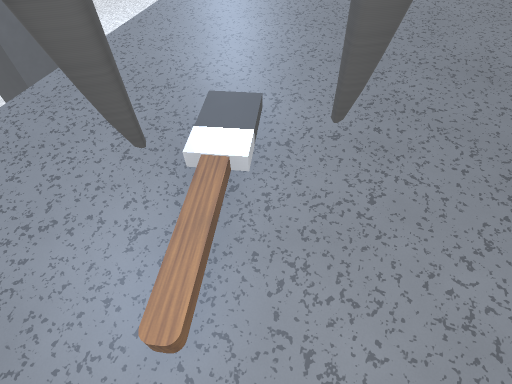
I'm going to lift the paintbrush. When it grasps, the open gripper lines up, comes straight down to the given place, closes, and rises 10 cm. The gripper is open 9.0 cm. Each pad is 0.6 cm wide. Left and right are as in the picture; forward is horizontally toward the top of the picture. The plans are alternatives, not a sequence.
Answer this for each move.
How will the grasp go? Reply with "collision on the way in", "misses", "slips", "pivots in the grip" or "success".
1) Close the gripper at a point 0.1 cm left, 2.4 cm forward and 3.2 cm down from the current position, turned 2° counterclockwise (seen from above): misses
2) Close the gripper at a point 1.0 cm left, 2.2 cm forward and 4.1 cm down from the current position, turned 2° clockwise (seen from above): success
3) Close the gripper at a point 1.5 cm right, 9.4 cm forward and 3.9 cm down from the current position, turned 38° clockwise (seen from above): misses
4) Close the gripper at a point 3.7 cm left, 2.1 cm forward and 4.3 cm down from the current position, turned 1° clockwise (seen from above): success
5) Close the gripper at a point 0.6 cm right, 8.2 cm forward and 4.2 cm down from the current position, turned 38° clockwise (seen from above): slips
